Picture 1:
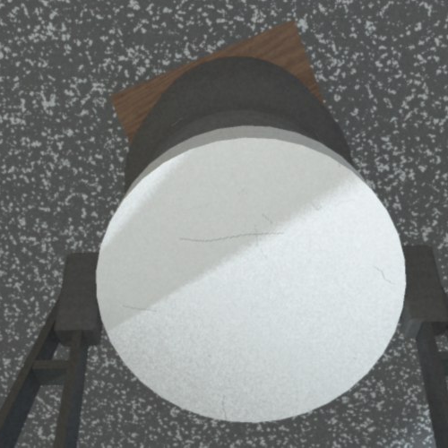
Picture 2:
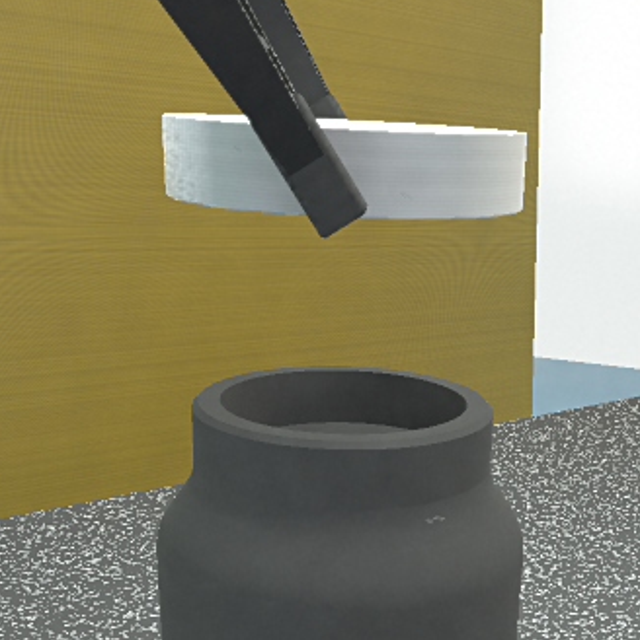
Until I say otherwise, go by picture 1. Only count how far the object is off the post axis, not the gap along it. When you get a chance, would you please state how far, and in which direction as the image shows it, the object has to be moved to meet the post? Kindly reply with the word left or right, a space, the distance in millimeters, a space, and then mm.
left 1.3 mm
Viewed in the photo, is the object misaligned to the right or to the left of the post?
Right
